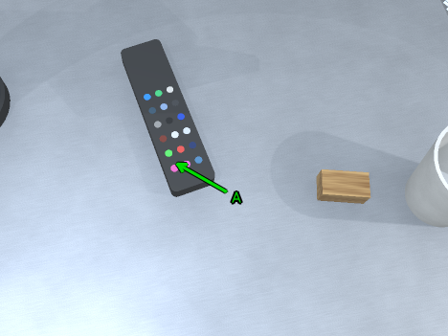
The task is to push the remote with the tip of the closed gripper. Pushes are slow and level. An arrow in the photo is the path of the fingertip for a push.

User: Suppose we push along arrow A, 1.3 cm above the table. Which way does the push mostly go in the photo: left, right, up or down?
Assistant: left

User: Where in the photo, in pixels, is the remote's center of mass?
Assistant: (165, 114)

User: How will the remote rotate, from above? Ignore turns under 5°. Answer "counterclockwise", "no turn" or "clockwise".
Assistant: clockwise
